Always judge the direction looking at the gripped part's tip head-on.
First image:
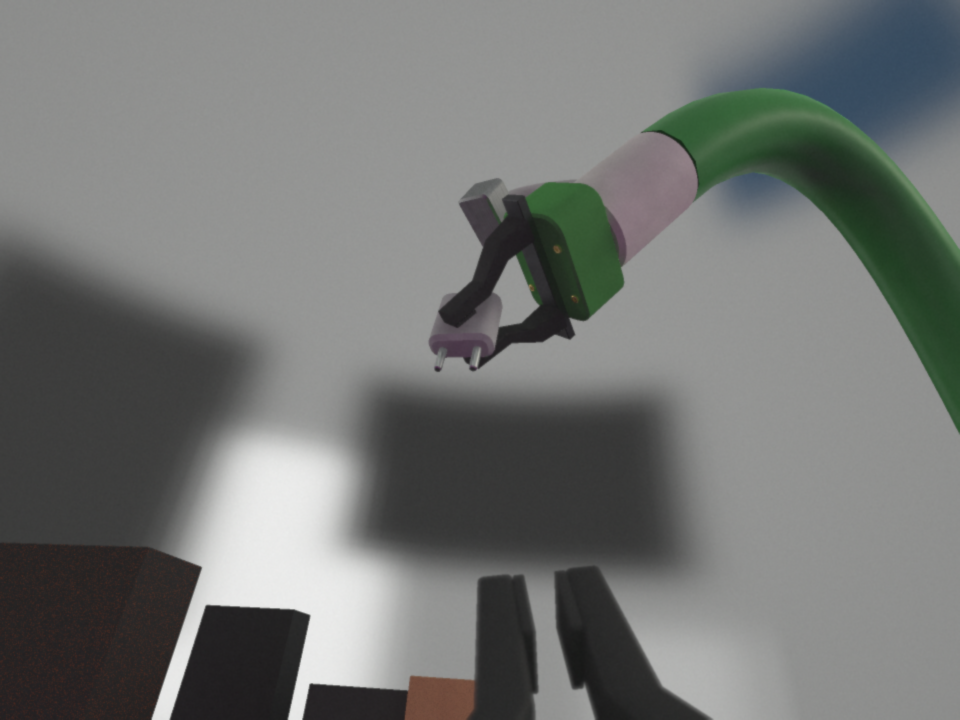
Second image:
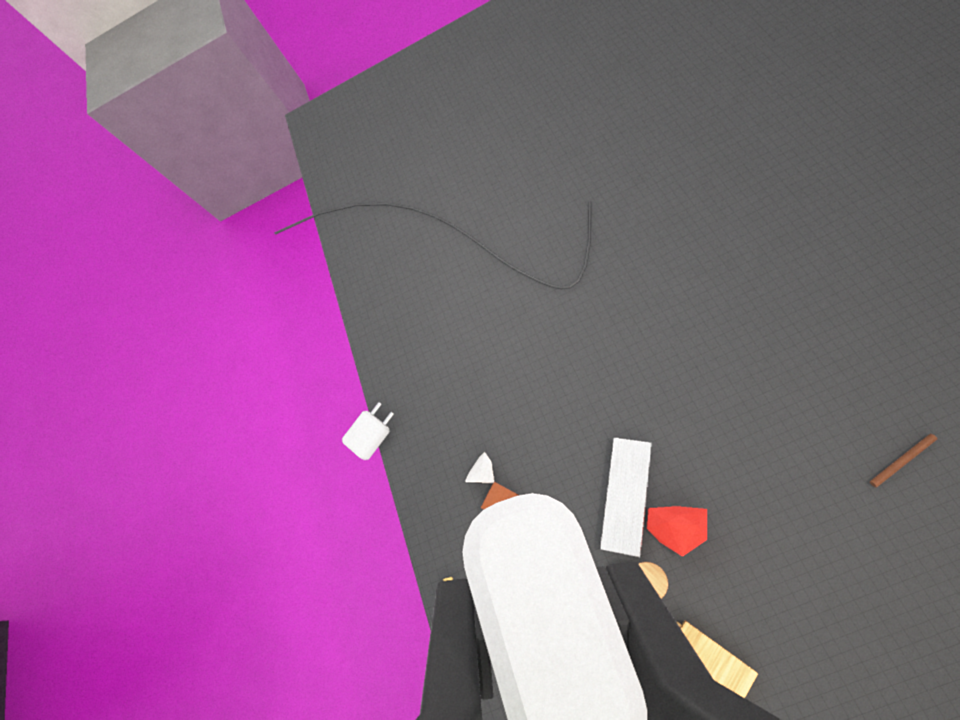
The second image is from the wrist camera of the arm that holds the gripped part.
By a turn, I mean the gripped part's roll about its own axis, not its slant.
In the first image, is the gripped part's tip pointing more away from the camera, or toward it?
Toward
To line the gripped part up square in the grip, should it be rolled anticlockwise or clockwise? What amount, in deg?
13° anticlockwise
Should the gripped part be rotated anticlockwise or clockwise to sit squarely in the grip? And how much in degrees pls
13° anticlockwise
